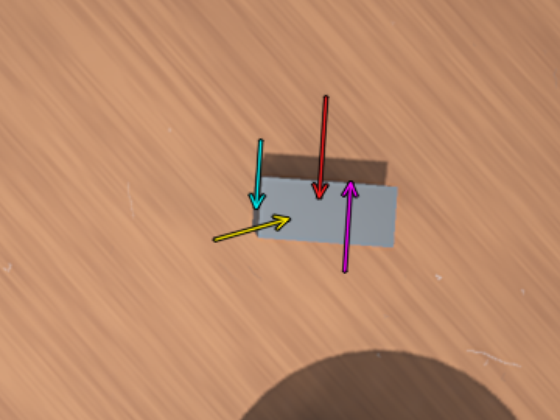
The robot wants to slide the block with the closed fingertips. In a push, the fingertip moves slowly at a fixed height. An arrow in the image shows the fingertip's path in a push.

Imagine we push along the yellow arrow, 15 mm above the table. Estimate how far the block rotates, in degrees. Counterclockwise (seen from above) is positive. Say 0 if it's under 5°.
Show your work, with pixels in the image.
The push goes from (215, 239) to (287, 219).
In the image, it goes mostly right.
The center of mass is at (319, 209).
The push's line passes through the center of mass.
Pushing right, through the center of mass, slides it with almost no turn.
Answer: 0
